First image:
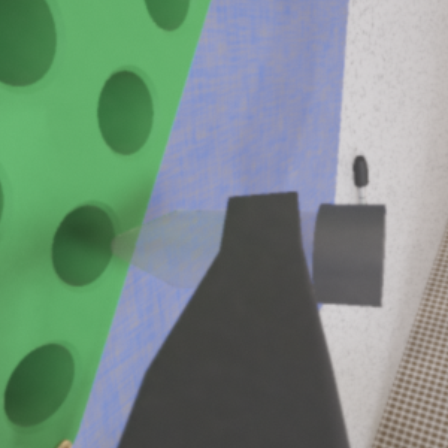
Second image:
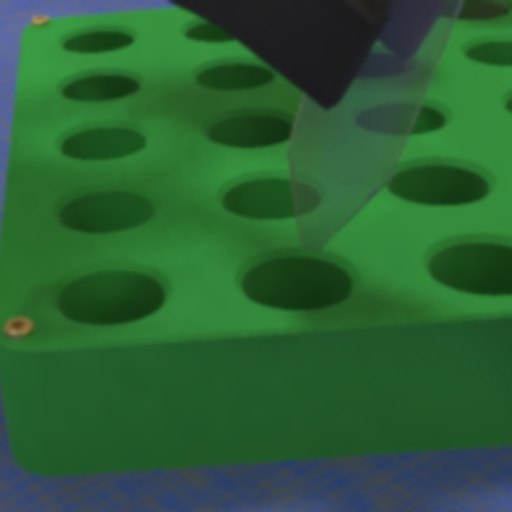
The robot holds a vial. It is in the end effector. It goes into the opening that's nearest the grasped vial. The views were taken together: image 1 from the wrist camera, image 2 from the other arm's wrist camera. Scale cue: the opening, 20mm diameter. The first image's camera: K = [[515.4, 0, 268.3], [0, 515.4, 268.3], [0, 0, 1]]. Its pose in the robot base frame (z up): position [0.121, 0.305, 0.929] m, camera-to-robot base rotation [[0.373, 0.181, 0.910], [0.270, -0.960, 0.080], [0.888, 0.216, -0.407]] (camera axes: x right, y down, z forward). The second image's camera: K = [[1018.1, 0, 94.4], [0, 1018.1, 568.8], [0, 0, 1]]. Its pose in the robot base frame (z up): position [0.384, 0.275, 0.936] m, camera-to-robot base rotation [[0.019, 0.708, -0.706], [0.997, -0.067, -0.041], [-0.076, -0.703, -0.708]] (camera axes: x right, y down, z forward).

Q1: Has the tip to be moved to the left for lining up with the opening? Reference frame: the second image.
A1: yes

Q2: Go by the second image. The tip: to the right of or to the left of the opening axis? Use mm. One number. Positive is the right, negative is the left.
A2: 2

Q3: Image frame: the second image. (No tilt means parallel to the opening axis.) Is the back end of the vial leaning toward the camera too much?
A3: Yes
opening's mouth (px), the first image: x=89, y=247
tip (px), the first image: x=116, y=246
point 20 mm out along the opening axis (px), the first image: x=156, y=265
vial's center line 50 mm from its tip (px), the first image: x=328, y=254
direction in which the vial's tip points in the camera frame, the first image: [-0.97, -0.04, 0.24]
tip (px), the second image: x=311, y=242
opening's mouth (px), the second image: x=297, y=277
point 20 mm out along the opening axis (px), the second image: x=304, y=169
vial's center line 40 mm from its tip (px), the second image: x=393, y=9
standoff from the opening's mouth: 7 mm
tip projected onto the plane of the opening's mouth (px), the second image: x=308, y=278
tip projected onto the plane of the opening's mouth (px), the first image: x=93, y=240

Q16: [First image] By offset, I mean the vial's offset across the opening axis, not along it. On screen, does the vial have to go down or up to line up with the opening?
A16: Down

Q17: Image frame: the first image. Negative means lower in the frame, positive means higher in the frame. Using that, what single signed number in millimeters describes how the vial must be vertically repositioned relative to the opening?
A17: -2 mm
